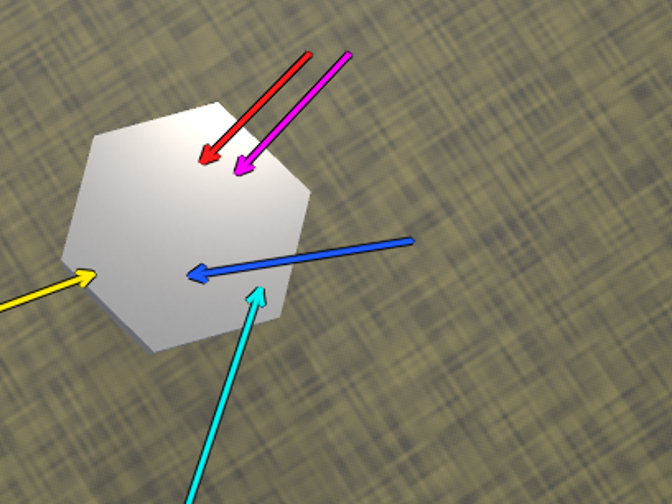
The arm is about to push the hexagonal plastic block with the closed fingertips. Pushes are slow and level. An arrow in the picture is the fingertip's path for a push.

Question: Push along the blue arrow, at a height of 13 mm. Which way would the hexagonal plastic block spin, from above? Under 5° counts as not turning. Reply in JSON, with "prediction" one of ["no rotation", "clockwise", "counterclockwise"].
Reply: {"prediction": "clockwise"}
